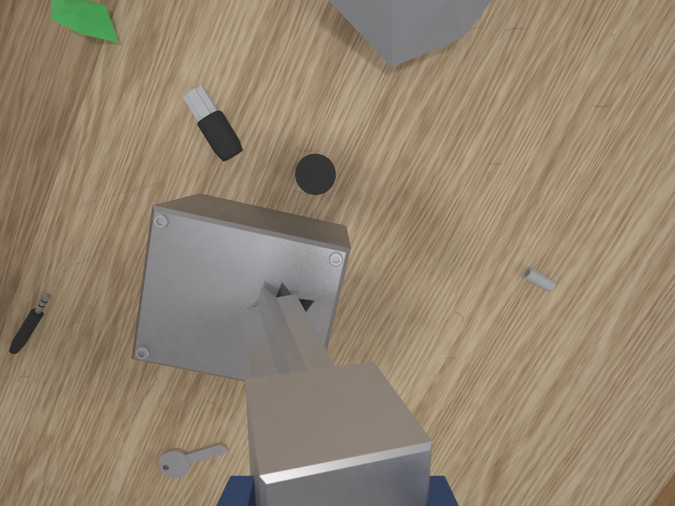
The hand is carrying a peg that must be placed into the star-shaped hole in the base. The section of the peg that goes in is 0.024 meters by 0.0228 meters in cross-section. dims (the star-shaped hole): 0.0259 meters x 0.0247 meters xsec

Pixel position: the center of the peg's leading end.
x=271, y=312
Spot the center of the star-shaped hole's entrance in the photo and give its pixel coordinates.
x=285, y=312
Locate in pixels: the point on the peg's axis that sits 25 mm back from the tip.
x=281, y=338
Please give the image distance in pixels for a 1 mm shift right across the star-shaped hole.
2.3
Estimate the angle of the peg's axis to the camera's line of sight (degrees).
23.6
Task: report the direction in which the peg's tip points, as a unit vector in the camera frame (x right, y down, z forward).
[-0.28, -0.25, 0.93]
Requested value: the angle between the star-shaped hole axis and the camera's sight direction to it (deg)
20.7
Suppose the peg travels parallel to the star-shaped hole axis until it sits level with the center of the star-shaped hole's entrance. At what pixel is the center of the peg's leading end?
x=274, y=305
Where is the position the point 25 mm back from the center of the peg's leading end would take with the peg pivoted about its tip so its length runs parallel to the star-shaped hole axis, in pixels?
x=262, y=336
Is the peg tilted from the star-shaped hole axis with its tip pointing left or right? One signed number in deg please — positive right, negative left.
-15.4
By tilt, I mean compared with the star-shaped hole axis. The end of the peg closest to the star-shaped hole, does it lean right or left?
It leans left.
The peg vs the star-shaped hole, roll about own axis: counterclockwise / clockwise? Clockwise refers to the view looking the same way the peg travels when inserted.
counterclockwise
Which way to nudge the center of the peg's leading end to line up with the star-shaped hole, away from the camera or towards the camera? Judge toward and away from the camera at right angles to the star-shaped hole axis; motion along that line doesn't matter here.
away
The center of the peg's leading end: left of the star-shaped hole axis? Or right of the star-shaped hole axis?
left
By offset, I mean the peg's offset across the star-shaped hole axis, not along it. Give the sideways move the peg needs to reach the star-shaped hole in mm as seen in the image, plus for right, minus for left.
+6 mm
